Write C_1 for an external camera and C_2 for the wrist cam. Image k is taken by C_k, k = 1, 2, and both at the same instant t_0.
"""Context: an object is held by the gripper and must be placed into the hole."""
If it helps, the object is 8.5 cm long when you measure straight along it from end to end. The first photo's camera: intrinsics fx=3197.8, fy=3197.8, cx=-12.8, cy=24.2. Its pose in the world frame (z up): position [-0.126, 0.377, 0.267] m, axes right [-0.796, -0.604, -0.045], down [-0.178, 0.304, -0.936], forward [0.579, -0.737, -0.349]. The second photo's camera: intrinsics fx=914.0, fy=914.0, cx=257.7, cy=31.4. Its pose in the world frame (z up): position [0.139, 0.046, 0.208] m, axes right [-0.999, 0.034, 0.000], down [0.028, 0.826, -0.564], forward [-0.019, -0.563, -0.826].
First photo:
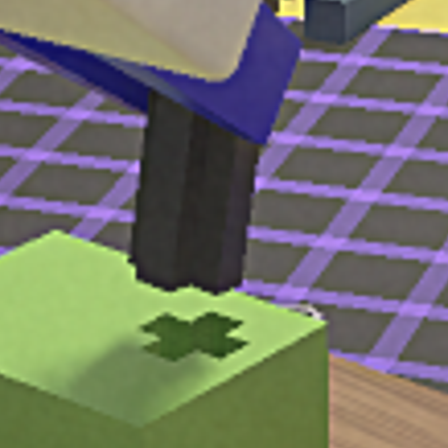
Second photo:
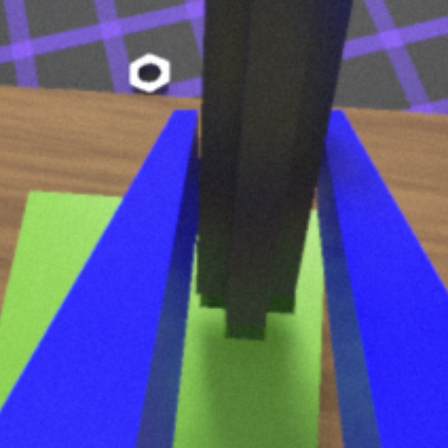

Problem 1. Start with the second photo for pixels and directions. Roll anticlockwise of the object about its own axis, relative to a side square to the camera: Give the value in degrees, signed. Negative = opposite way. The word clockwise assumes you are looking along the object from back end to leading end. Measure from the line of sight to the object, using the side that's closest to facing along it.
6
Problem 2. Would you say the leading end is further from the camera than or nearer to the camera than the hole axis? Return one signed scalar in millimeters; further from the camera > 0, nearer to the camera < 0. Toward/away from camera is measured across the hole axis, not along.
-1.3
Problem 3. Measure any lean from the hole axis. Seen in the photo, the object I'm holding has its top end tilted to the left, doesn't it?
No
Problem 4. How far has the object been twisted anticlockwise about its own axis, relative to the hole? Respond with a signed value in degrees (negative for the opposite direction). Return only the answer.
4
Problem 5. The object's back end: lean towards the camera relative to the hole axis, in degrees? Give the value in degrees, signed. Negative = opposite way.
-9
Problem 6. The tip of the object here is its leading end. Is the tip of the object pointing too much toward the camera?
Yes
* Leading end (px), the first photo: (184, 275)
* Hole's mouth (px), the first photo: (192, 336)
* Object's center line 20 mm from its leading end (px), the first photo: (199, 158)
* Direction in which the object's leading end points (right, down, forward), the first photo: [-0.11, 0.96, 0.27]
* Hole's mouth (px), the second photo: (248, 291)
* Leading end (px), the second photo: (245, 277)
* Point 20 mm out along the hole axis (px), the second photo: (247, 253)
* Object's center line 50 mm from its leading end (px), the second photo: (264, 102)
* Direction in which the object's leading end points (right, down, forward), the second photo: [-0.06, 0.69, 0.73]
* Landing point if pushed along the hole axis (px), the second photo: (246, 298)
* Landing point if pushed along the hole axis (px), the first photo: (185, 338)
